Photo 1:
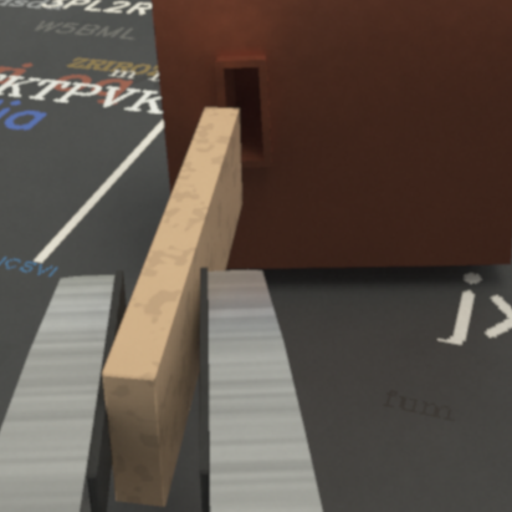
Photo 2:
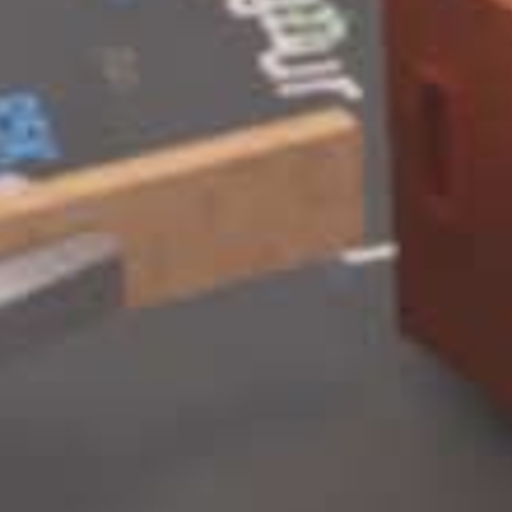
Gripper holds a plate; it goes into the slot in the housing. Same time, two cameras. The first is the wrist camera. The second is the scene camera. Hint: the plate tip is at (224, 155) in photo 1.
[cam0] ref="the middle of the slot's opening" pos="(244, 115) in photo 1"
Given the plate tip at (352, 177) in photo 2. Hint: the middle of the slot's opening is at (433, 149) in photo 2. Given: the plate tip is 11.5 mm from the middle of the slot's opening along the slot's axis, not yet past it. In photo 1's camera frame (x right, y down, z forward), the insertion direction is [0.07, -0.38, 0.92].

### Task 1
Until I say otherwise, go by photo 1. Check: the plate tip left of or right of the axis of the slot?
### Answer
left
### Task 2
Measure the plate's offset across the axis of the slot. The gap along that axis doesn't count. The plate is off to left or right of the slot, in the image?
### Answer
Left
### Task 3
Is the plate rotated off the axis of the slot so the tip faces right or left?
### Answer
right
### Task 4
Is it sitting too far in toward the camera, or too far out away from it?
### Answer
Too far out away from it
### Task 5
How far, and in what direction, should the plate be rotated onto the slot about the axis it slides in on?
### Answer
1.8 degrees counterclockwise
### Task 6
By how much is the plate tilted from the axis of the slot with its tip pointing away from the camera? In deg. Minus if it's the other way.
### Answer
-0.6
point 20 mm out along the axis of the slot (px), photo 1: (239, 168)
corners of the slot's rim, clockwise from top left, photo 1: (223, 68), (258, 66), (264, 160), (229, 161)
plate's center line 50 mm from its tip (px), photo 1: (166, 340)
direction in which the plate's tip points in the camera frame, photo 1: [0.17, -0.37, 0.91]
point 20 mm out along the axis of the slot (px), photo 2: (313, 188)
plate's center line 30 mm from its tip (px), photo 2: (158, 227)
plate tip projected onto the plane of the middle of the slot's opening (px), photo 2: (421, 155)
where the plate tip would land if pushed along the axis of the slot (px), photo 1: (227, 126)
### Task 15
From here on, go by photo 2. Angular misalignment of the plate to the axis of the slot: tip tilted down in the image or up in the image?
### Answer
down
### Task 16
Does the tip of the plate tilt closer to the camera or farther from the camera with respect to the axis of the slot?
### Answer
closer
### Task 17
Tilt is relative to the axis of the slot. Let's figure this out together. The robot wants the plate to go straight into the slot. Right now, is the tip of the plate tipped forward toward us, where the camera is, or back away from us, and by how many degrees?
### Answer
Forward toward us, 4.8 degrees.
